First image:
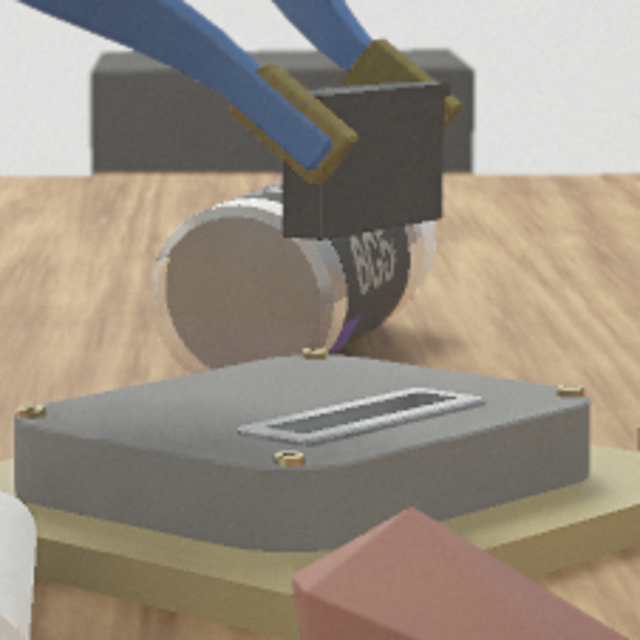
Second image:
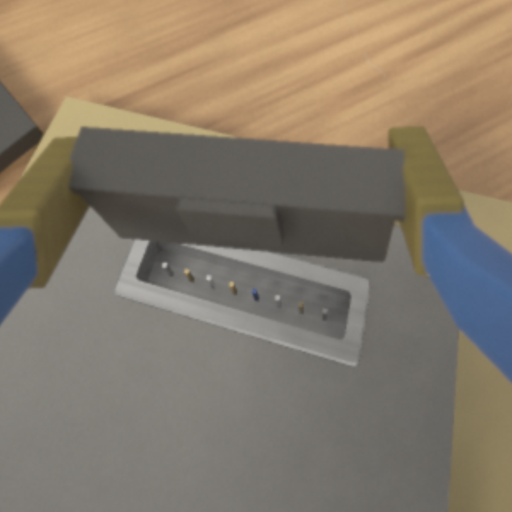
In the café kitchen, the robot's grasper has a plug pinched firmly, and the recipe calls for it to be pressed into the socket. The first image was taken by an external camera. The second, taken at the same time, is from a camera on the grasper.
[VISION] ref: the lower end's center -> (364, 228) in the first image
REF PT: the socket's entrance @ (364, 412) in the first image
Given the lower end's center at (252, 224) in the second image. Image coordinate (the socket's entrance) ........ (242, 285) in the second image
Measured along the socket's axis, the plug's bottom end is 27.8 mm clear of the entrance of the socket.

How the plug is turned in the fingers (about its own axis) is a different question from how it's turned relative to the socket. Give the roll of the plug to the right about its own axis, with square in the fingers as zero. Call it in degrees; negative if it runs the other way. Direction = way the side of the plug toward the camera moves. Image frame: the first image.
-7

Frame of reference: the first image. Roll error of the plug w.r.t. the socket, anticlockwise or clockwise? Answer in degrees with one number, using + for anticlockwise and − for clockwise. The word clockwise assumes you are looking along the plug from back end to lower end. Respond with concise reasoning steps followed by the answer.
Across its lower end, its midline runs from (343, 226) to (385, 229)
Matched to the socket, that would run from (345, 226) to (383, 229)
So it's rolled about 9° anticlockwise
So: 9

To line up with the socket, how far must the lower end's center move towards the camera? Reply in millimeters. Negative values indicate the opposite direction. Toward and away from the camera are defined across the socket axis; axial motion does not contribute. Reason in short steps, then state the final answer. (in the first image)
The first image: lower end at (364, 228), socket at (364, 412)
The second image: lower end at (252, 224), socket at (242, 285)
Let g be the gap along the axis, d the offset away from the first image's camera, and s the offset to the right in the first image
s ≈ 0.0 mm
In the first image it looks 26.5 mm out along the axis: 0.98 g + 0.19 d = 26.5
In the second image it looks 4.2 mm across the axis (right is positive): -1.0 d + 0.06 s = 4.2
Solving: g = 27.9 mm, d = -4.2 mm
So: -4.2

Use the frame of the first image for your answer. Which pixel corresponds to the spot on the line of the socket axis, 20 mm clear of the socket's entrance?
(364, 277)

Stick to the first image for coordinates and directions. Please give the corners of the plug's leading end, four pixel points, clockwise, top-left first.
(279, 237), (403, 216), (444, 219), (322, 240)

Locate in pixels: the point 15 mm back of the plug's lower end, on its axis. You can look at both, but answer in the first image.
(365, 124)

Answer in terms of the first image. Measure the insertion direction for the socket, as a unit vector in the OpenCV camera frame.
[0.02, 1.00, 0.10]

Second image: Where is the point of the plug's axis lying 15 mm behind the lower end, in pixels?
(238, 185)

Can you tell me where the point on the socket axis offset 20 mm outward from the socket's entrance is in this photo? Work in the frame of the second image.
(229, 253)

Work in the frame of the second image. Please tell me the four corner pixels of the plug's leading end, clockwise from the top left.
(131, 189), (385, 210), (385, 263), (117, 238)

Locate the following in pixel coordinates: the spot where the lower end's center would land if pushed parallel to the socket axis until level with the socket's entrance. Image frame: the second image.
(264, 274)

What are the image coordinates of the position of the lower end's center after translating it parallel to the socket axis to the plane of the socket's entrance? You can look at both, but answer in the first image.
(364, 417)
